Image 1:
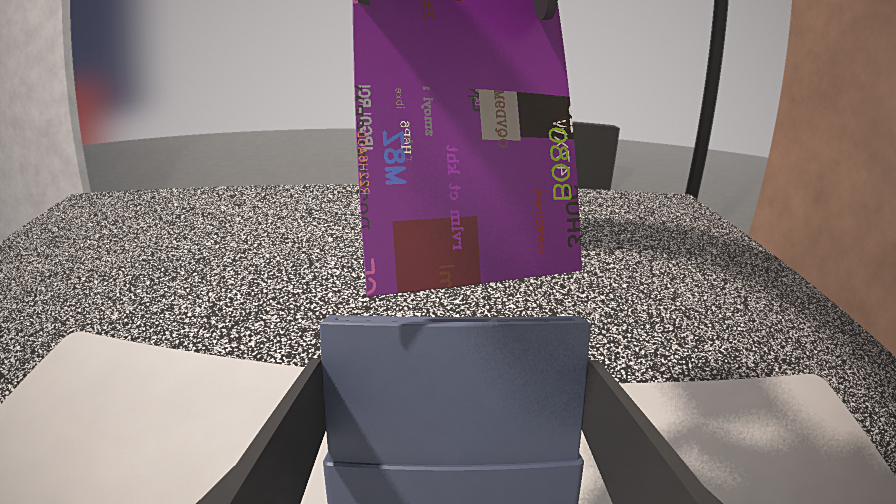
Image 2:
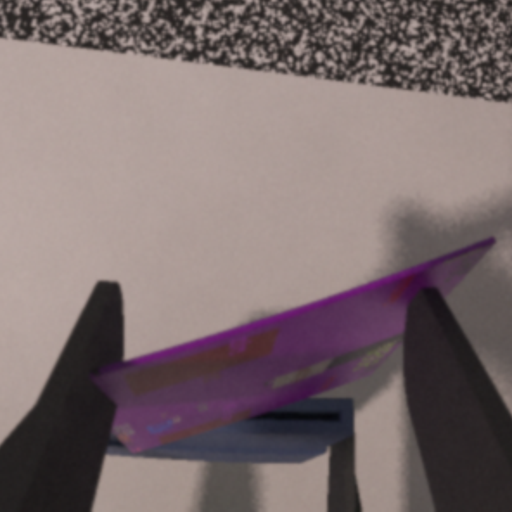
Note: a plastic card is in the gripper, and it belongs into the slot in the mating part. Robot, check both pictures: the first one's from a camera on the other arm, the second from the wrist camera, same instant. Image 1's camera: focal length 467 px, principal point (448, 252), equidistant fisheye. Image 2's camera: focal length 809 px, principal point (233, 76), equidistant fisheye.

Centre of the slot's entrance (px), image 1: (455, 320)
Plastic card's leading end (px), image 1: (485, 283)
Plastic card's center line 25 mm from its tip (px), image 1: (478, 172)
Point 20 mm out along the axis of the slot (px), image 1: (456, 233)
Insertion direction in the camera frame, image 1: [-0.01, 1.00, 0.07]
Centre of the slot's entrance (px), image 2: (219, 413)
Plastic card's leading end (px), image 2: (253, 414)
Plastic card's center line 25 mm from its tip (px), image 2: (260, 396)
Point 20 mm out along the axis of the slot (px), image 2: (228, 400)
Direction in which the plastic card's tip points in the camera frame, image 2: [-0.03, 0.53, 0.85]
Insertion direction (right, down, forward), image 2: [-0.10, 0.52, 0.85]
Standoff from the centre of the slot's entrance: 8.9 mm
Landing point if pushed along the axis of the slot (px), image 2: (248, 419)
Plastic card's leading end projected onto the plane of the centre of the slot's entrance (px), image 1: (484, 321)
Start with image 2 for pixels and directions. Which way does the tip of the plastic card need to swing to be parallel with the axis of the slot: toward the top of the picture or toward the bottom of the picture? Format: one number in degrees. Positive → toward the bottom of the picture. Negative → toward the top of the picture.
0
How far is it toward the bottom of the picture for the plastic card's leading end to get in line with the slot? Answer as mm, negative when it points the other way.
-1.3
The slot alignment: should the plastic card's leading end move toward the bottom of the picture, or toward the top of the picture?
Up
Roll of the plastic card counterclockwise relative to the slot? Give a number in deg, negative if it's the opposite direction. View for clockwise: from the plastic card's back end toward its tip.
20
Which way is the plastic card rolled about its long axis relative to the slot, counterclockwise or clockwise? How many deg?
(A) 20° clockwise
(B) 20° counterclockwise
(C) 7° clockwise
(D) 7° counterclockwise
B
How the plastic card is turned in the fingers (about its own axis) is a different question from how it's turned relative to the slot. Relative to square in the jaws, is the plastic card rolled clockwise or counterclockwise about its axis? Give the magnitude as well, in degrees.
20° counterclockwise
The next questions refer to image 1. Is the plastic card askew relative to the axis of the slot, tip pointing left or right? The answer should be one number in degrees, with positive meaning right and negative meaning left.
4
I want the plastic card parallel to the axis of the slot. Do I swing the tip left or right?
Left
